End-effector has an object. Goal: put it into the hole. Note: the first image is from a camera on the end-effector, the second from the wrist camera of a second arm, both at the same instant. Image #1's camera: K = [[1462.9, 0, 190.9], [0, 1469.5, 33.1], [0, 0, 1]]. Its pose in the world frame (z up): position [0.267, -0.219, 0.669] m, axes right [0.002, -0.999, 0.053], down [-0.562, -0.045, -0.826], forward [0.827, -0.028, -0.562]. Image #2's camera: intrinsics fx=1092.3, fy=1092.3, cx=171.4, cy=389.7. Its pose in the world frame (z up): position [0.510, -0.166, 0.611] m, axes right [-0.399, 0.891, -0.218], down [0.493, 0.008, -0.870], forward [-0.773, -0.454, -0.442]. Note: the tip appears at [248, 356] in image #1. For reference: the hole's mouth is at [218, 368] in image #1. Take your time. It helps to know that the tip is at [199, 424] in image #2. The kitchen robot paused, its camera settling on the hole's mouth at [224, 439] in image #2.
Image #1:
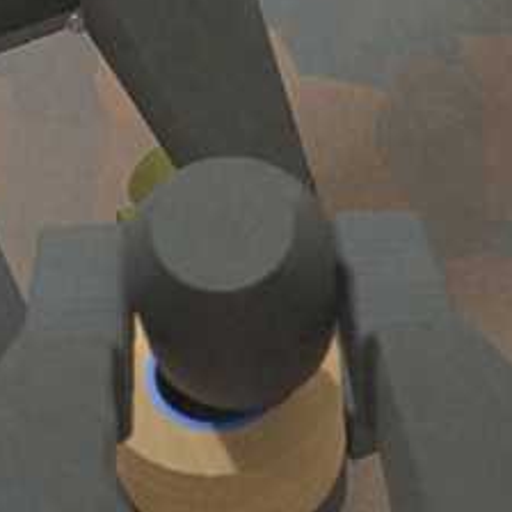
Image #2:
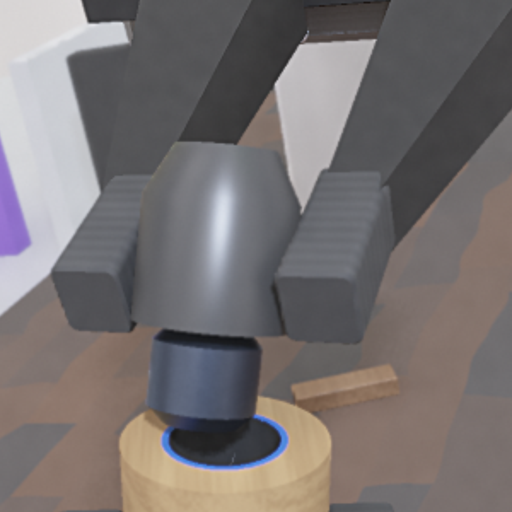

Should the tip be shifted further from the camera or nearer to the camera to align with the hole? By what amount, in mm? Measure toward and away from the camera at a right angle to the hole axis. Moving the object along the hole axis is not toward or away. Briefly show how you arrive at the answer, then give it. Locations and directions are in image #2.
Image #2: tip at [199, 424], hole at [224, 439]
Image #1: tip at [248, 356], hole at [218, 368]
Let g be the gap along the axis, d the offset away from image #2's camera, and s the offset to the right in image #2
s ≈ -3.5 mm
In image #2 it looks 2.1 mm out along the axis: 0.88 g + 0.47 d + 0.01 s = 2.1
In image #1 it looks 0.8 mm out along the axis: 0.6 g - 0.76 d - 0.23 s = 0.8
Solving: g = 1.7 mm, d = 1.4 mm
Answer: 1.4 mm nearer
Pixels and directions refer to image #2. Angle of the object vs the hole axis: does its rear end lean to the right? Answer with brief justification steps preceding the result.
Tip at [199, 424]
30 mm back along its center line: [220, 209]
If it were straight, that would be at [194, 217]
The difference has a component of 26.4 px to the right
At about 7.51 px/mm, that's 26.4 / 7.51 = 3.5 mm
Its rear end leans asin(3.5 / 30) = 7° that way, so its tip points to the left
Answer: yes
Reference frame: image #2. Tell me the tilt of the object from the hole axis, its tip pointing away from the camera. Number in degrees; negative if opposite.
-16
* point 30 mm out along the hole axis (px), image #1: [192, 199]
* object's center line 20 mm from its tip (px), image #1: [235, 293]
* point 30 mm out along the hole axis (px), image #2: [222, 233]
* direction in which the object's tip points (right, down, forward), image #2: [-0.09, 0.98, 0.16]
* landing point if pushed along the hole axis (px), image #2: [199, 435]
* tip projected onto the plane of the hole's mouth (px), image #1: [249, 365]
